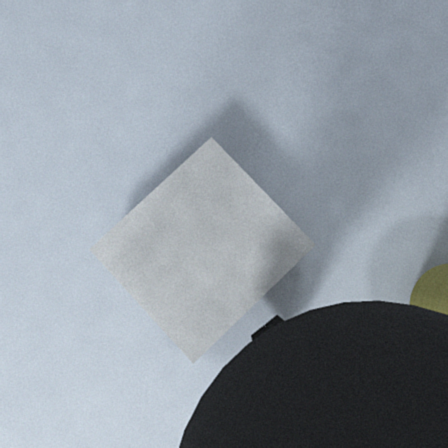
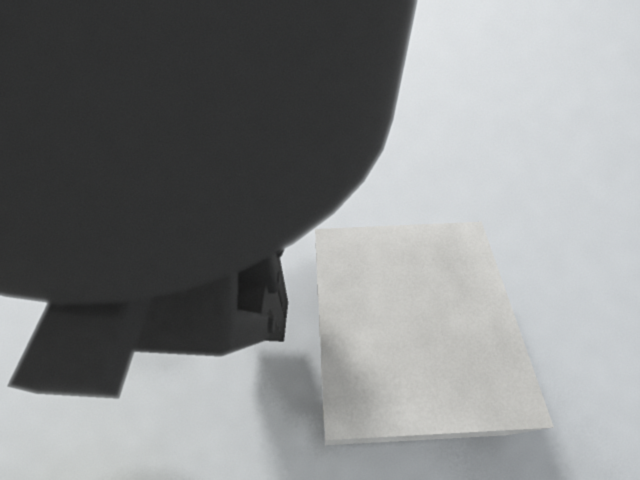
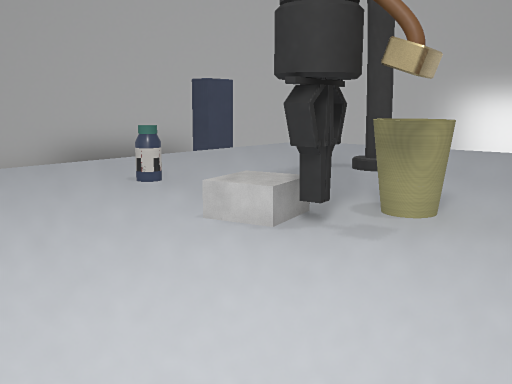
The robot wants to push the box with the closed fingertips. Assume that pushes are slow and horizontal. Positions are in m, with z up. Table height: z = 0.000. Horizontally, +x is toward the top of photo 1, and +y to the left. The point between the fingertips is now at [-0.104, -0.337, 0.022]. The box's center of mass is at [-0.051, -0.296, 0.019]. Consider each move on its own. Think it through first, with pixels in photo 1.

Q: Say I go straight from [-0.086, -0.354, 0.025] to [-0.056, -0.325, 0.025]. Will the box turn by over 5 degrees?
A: Center of mass: [204, 247]
Path: [309, 310] to [256, 255]
Looking along the push, its line passes 0.018 m right of the center of mass.
Pushing on the right turns it counterclockwise.
Answer: Yes.

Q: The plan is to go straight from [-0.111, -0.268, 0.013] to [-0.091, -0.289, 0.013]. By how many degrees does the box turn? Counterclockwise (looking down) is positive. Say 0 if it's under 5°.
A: Center of mass: [204, 247]
Path: [155, 350] to [192, 315]
Looking along the push, its line passes 0.024 m right of the center of mass.
Pushing on the right turns it counterclockwise.
Answer: 9
